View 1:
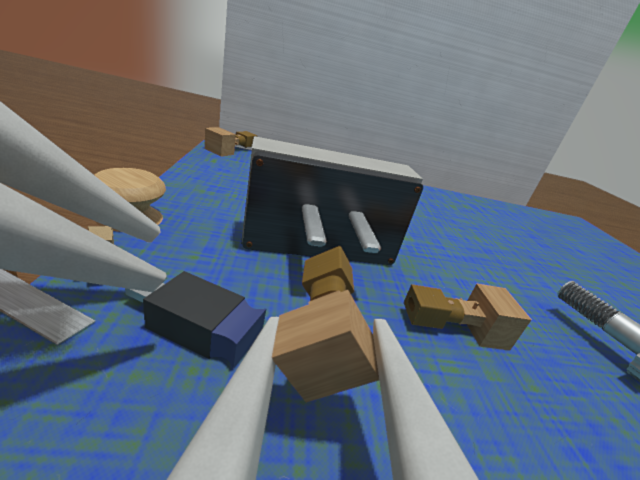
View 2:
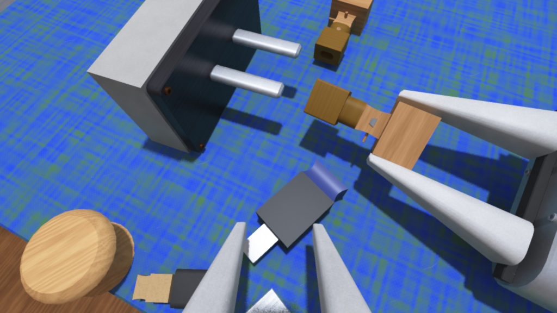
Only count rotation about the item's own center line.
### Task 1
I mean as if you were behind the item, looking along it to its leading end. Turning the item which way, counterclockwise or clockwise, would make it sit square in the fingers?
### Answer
clockwise

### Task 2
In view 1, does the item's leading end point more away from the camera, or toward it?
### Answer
away
